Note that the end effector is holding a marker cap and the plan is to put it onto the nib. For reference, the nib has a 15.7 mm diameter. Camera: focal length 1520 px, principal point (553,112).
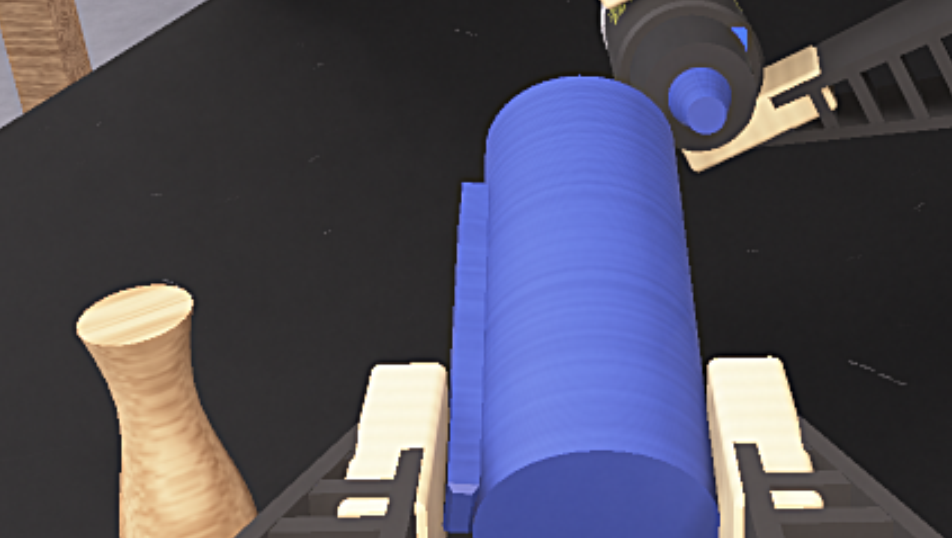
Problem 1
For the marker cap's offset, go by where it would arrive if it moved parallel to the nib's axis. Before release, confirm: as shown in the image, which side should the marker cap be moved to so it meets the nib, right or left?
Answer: Right
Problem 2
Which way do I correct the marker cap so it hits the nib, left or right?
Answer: right
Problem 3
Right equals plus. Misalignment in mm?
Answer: -14.5 mm
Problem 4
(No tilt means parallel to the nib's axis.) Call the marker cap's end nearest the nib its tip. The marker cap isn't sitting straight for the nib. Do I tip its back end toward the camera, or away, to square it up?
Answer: Toward
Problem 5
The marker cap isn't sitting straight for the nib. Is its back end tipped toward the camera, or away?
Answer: Away
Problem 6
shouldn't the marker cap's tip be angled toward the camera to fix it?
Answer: no
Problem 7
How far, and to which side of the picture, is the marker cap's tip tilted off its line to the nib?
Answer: 6° to the right
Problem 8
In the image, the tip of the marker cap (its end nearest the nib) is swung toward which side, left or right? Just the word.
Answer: right
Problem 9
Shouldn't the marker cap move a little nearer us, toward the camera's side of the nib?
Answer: No
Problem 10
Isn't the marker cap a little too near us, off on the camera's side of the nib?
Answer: Yes
